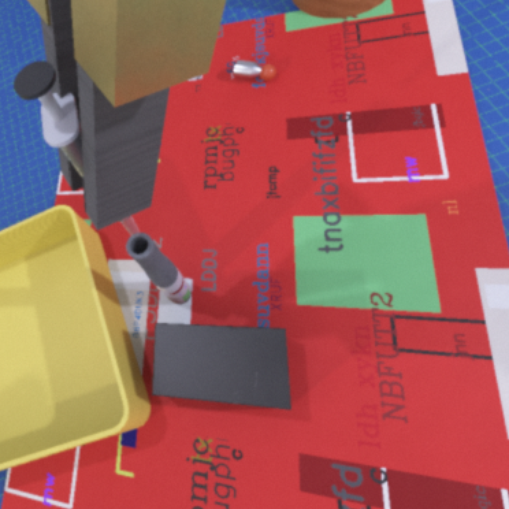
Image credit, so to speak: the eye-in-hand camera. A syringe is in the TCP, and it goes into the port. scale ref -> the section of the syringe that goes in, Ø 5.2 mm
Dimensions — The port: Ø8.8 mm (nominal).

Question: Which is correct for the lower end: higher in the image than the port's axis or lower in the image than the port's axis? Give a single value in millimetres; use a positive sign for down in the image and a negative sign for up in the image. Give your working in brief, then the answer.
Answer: Lower end at [135, 233], port at [139, 245]
Gap along the axis ≈ 9.4 mm
Pushed straight in, it lands at [141, 240]
Its miss has a component of 4.8 px up in the image
Scale that way ≈ 2.04 px/mm
Offset = 4.8 / 2.04 = 2.4 mm
Answer: -2.4
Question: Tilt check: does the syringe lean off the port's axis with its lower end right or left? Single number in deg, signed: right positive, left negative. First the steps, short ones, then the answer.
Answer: Lower end at [135, 233]
50 mm back along its center line: [98, 176]
If it were straight, that would be at [95, 183]
The difference has a component of 2.9 px right
At about 2.79 px/mm, that's 2.9 / 2.79 = 1.0 mm
Its top leans asin(1.0 / 50) = 1° that way, so its lower end points left
Answer: -1
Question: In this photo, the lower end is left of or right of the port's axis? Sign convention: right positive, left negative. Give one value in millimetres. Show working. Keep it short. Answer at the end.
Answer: Lower end at [135, 233], port at [139, 245]
Gap along the axis ≈ 9.4 mm
Pushed straight in, it lands at [141, 240]
Its miss has a component of 2.2 px right
Scale that way ≈ 2.11 px/mm
Offset = 2.2 / 2.11 = 1.0 mm
Answer: 1.0
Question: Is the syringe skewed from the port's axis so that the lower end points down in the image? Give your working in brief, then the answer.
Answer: Lower end at [135, 233]
50 mm back along its center line: [98, 176]
If it were straight, that would be at [95, 183]
The difference has a component of 6.6 px up in the image
At about 2.59 px/mm, that's 6.6 / 2.59 = 2.5 mm
Its top leans asin(2.5 / 50) = 3° that way, so its lower end points down in the image
Answer: yes
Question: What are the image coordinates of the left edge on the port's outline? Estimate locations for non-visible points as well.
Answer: [129, 246]
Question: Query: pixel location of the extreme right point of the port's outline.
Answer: [148, 244]
